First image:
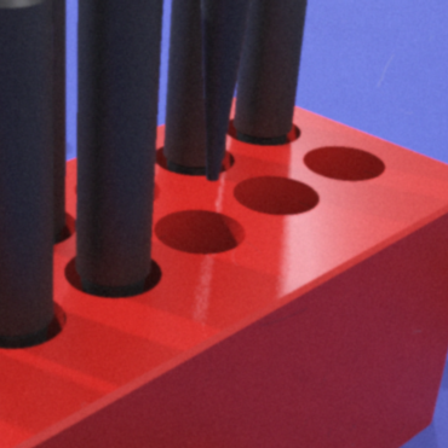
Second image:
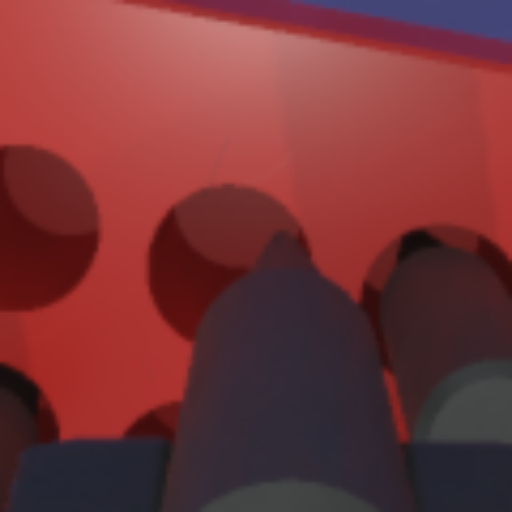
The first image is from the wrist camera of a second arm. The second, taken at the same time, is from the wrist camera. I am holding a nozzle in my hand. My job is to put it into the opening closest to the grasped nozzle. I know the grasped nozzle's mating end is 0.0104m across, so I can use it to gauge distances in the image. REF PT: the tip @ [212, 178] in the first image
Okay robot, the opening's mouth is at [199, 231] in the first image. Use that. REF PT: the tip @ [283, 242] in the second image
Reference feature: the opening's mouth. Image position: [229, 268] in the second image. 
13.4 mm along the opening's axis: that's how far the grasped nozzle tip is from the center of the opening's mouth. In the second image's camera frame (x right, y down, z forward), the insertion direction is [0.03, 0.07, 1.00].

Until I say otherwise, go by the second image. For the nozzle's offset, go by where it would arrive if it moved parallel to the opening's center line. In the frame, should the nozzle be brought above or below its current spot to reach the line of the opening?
Below
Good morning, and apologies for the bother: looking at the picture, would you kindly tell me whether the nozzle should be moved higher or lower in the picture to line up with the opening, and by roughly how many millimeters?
Lower, by 4.6 mm
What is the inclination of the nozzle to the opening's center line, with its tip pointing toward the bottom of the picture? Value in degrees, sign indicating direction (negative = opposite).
0
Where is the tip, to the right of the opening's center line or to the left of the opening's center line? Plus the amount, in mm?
Right, 5.1 mm
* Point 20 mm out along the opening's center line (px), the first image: [207, 122]
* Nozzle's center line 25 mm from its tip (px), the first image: [224, 26]
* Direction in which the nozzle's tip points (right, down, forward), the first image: [-0.02, 0.84, 0.54]
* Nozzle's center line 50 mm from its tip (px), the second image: [285, 372]
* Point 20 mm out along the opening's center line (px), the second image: [222, 309]
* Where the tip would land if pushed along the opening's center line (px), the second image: [283, 219]
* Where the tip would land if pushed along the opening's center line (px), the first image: [206, 251]
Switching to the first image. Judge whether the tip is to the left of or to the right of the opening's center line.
Right
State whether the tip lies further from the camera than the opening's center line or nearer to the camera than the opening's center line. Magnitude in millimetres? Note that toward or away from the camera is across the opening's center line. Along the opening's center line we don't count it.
Nearer, 6.7 mm
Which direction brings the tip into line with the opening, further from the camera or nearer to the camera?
Further
